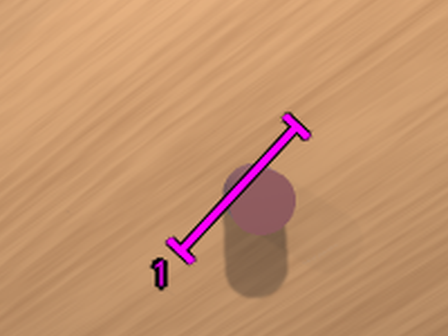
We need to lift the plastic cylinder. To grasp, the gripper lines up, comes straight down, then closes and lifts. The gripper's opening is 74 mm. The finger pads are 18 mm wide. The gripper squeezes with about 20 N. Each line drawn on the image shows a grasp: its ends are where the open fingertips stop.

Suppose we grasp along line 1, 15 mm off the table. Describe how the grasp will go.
It's held firmly, and lifts cleanly.
